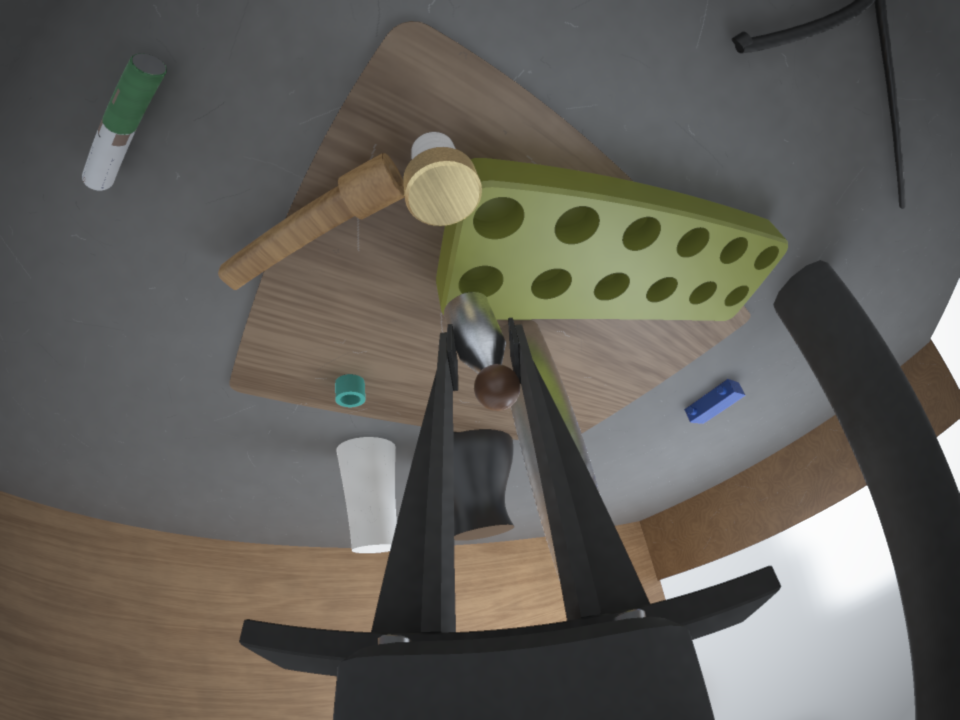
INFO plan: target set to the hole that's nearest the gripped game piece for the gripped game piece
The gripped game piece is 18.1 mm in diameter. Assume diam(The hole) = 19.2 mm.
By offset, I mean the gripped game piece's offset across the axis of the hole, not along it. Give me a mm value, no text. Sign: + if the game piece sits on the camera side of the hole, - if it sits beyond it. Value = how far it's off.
1
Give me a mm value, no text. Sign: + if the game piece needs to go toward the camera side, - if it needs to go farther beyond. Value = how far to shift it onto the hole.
-1
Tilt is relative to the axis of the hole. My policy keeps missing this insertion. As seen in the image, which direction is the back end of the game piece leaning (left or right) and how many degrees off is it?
Right, 6 degrees
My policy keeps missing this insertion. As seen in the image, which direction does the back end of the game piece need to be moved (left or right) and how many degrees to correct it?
Left, 6 degrees
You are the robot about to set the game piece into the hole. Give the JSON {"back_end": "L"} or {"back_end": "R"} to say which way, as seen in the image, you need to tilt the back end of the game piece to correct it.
{"back_end": "L"}
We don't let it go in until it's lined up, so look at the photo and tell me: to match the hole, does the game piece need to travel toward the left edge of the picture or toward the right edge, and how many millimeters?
Toward the right edge, 8 mm
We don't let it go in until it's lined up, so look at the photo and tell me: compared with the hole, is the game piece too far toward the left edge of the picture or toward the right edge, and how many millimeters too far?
Toward the left edge, 8 mm
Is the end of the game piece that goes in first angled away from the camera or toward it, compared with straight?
toward
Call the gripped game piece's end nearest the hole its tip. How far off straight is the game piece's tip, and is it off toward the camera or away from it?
6°, toward the camera
